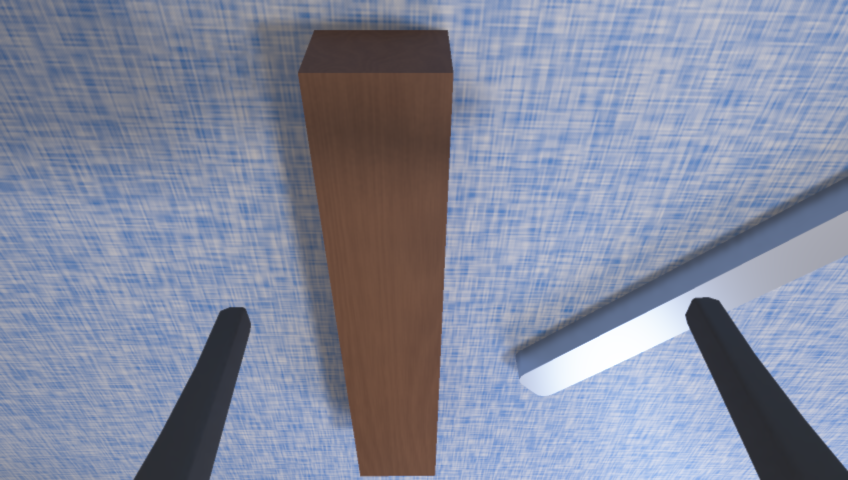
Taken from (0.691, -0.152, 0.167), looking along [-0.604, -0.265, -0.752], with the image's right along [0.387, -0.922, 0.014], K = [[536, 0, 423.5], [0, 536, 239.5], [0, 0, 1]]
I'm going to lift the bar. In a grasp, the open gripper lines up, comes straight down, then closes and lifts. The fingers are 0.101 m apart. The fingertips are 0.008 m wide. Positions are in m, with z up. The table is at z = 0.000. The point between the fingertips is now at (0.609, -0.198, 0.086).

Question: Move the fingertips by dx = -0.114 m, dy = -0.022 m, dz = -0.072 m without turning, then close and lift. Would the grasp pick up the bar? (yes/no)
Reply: yes

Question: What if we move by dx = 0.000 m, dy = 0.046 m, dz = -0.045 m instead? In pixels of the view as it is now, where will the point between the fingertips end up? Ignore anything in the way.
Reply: (302, 144)

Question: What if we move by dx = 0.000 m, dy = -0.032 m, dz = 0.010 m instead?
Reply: (594, 378)

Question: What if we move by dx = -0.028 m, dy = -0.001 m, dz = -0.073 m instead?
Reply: (421, 207)

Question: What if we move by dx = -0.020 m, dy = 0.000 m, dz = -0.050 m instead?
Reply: (429, 232)

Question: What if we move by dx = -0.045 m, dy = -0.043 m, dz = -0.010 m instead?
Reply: (527, 409)

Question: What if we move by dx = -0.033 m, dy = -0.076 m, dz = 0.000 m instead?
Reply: (645, 440)

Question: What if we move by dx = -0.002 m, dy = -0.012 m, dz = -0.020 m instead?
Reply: (499, 271)

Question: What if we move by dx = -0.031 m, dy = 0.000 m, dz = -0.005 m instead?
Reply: (417, 369)
